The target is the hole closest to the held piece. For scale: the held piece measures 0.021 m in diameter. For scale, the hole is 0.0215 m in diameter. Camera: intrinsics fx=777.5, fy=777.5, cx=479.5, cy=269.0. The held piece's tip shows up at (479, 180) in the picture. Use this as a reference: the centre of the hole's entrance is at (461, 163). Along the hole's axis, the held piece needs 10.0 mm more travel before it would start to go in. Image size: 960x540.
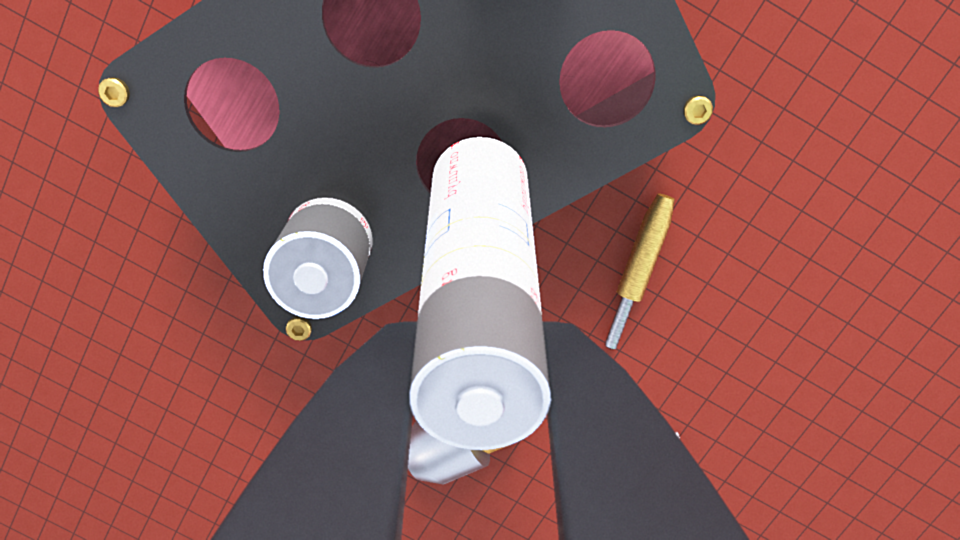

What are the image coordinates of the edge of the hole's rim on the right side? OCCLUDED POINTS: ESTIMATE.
(507, 164)
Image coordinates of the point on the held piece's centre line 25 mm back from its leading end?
(479, 240)
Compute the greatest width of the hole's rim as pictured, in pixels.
92
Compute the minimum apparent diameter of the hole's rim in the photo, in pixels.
88
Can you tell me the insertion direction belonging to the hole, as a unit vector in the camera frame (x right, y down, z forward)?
[0.00, -0.42, 0.91]
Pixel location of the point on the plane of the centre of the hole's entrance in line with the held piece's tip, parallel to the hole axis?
(479, 166)
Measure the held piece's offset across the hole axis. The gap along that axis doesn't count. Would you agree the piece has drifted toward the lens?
No
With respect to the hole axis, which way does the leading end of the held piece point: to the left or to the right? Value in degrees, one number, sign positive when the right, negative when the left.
0
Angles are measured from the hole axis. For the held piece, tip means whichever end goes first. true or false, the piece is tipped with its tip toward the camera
true
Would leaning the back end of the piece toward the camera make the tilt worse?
No
